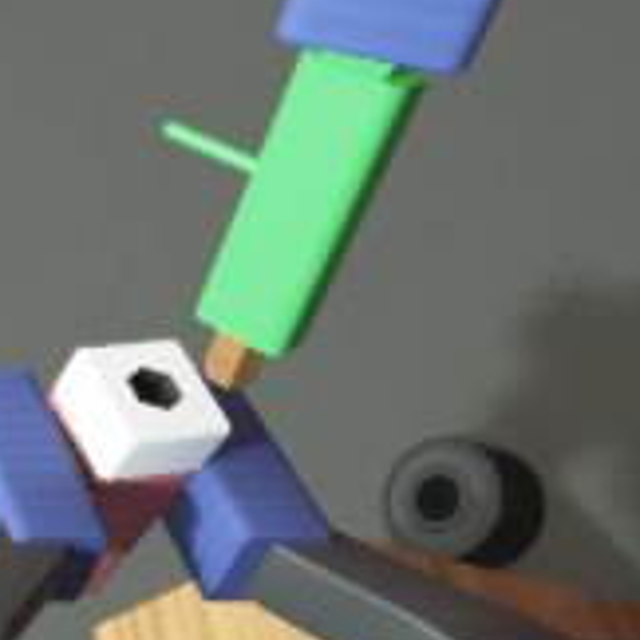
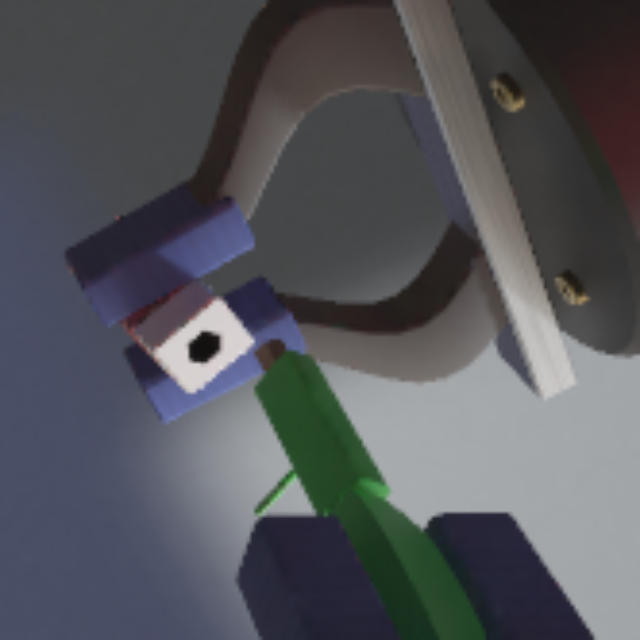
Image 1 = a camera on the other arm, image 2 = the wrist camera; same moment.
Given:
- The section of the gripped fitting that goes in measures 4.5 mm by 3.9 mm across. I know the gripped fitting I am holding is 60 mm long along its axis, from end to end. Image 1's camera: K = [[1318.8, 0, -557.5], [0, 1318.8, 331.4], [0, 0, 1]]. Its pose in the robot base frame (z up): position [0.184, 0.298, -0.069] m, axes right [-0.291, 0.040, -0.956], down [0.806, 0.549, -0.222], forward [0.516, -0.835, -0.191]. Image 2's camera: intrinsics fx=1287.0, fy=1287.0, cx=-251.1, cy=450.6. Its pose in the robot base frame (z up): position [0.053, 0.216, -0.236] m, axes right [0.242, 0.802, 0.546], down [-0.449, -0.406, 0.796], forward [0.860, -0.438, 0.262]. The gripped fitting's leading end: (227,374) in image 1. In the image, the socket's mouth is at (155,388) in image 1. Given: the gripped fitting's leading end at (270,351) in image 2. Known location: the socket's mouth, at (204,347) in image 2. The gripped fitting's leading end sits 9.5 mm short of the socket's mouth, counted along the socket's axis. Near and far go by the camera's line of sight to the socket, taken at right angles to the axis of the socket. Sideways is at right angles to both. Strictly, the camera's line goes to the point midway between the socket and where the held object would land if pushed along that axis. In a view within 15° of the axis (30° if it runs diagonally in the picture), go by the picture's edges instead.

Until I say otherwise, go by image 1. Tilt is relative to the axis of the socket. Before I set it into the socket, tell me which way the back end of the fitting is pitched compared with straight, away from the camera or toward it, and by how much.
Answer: Away from the camera by 8°
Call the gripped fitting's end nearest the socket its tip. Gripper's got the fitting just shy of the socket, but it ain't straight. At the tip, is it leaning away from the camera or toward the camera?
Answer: Toward
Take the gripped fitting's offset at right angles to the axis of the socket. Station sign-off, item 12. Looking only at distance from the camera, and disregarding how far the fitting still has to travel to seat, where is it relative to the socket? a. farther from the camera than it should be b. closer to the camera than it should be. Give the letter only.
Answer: b
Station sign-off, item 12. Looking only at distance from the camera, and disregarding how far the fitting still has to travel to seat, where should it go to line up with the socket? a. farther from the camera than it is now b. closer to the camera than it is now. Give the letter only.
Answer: a
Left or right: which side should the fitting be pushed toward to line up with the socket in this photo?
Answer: left
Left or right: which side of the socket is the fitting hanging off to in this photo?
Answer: right
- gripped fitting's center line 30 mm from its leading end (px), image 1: (359,79)
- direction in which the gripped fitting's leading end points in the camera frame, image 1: [0.02, 0.79, 0.61]
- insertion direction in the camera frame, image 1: [-0.02, 0.63, 0.77]
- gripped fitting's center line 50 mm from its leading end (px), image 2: (417,623)
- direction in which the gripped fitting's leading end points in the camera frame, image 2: [0.00, -0.64, 0.77]
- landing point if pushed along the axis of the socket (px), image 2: (237,322)
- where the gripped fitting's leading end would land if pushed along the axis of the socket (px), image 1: (180,434)
